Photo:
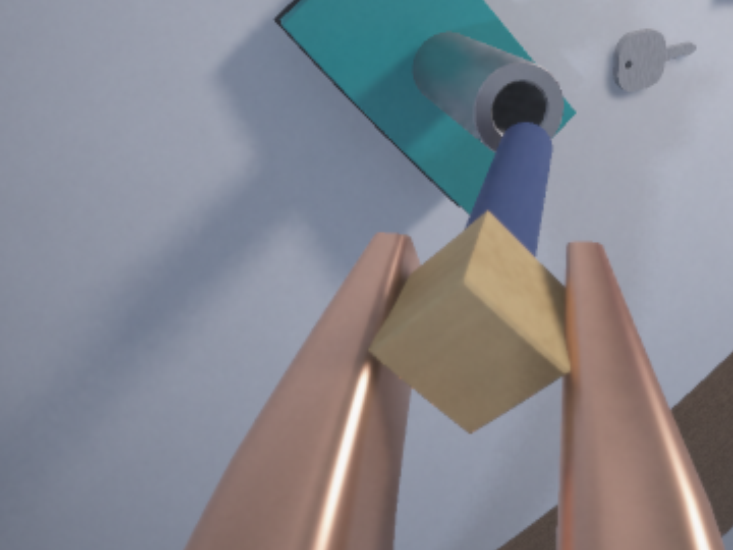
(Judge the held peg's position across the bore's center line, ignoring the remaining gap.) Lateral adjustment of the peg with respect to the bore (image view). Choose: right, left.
Right
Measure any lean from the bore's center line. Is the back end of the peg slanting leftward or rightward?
It slants leftward.
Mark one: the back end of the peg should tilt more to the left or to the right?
right
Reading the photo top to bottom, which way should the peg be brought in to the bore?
Toward the top
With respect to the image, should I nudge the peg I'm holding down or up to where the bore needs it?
up
